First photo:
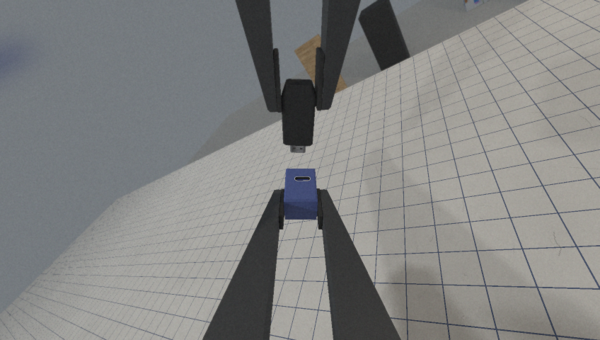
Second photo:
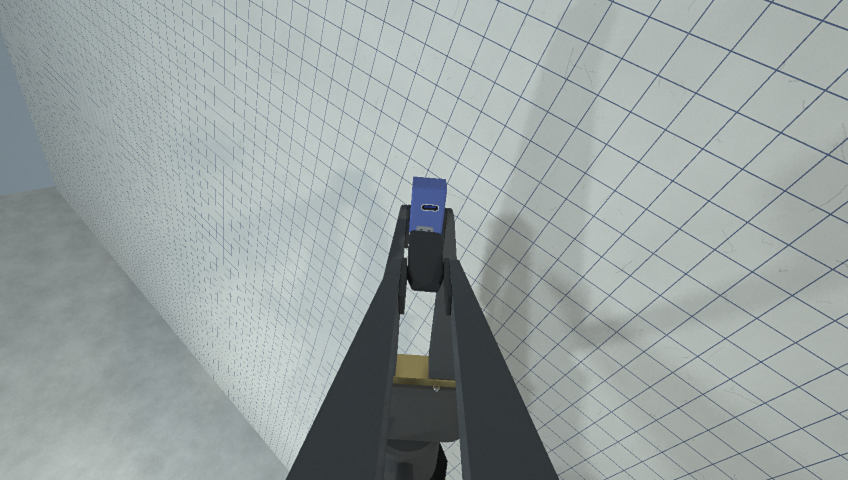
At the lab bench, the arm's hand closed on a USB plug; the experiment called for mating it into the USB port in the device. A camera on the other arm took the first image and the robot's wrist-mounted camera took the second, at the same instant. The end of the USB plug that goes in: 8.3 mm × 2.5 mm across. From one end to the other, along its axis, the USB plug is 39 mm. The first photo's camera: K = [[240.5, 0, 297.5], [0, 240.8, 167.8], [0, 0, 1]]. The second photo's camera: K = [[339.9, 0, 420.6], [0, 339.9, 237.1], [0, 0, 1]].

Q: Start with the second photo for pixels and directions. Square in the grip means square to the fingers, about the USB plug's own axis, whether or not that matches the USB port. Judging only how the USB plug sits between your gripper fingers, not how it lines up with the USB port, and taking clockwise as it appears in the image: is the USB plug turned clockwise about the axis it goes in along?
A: Yes
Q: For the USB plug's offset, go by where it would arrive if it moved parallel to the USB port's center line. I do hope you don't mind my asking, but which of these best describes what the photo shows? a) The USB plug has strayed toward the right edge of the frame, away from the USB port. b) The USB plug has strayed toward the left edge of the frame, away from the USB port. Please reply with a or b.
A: b
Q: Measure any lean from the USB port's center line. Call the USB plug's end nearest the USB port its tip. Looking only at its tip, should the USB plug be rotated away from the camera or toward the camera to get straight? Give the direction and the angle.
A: Away from the camera, 6.2°
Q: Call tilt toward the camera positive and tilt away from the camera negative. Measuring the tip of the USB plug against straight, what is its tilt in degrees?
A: +6.2°
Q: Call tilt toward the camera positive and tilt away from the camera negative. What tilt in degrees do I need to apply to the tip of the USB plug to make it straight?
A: -6.2°
